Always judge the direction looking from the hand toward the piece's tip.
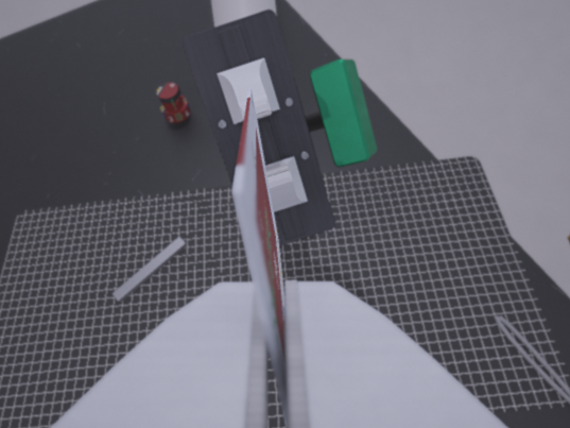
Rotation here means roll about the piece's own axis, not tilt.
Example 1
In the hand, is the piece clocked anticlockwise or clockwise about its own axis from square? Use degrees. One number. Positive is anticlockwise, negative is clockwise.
9

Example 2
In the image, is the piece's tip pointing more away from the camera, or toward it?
away
